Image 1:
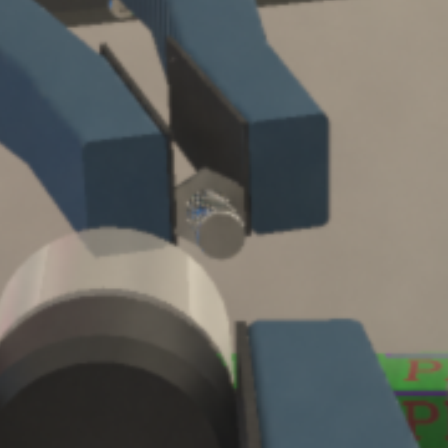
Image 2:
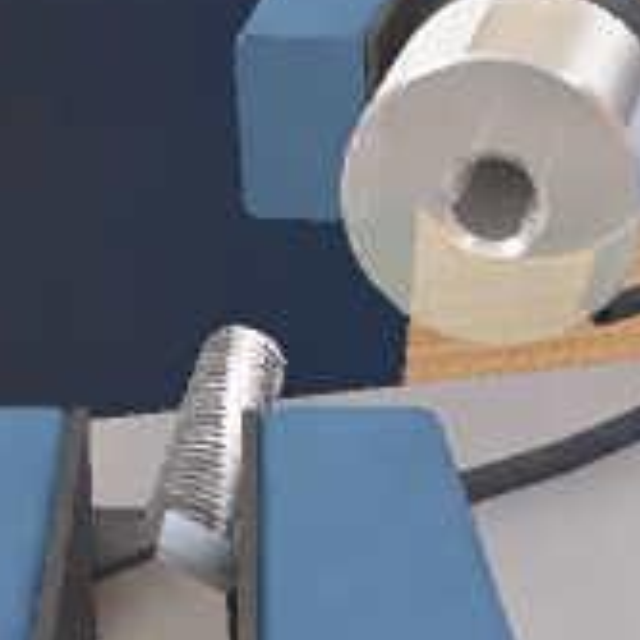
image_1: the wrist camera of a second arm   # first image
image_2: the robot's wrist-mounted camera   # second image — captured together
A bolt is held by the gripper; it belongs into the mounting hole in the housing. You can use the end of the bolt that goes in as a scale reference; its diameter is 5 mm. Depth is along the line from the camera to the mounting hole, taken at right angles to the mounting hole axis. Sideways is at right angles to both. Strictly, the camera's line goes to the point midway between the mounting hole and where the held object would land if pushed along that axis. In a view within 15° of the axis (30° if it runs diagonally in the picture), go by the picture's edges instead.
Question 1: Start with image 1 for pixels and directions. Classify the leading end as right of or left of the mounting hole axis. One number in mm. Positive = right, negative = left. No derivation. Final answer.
10
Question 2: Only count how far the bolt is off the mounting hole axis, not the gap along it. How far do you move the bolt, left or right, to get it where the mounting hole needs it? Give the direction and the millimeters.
10 mm left
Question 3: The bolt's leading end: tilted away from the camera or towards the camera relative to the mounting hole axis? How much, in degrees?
towards, 10.7°
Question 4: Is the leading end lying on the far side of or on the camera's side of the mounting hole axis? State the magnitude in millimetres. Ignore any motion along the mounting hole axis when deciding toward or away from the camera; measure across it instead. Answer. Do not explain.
0 mm
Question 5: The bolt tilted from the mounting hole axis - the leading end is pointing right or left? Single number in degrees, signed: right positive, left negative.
2.4
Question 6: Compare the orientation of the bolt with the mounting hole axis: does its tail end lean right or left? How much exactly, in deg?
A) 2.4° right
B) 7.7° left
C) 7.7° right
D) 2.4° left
D
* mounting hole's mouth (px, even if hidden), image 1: (111, 338)
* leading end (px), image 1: (221, 235)
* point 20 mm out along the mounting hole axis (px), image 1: (117, 259)
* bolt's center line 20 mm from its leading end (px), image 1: (208, 210)
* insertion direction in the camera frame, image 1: [0.03, 0.40, -0.91]
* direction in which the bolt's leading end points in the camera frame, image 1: [0.07, 0.23, -0.97]
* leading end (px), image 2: (242, 361)
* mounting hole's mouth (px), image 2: (492, 204)
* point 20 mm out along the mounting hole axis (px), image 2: (437, 328)
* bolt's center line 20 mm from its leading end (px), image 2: (171, 586)
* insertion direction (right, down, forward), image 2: [0.22, -0.48, 0.85]
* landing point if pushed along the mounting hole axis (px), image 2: (338, 196)
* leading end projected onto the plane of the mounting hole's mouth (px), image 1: (230, 335)
